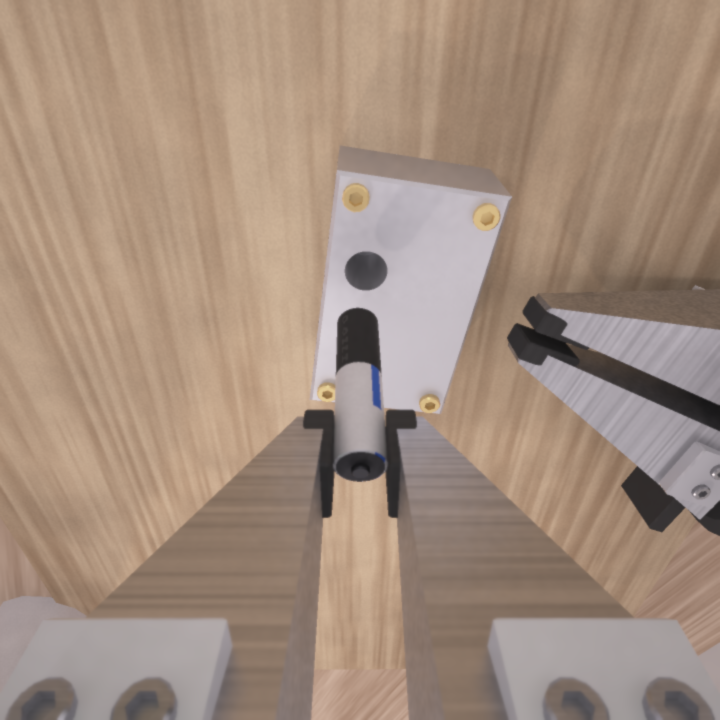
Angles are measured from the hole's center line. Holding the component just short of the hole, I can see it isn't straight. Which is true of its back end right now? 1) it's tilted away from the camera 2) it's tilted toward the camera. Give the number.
1
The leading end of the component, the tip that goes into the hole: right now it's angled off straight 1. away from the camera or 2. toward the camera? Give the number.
2
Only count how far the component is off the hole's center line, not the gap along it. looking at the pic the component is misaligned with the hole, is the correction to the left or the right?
to the right
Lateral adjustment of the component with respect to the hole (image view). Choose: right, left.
Right
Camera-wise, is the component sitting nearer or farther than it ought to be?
farther
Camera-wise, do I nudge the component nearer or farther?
nearer
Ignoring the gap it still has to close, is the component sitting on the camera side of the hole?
No
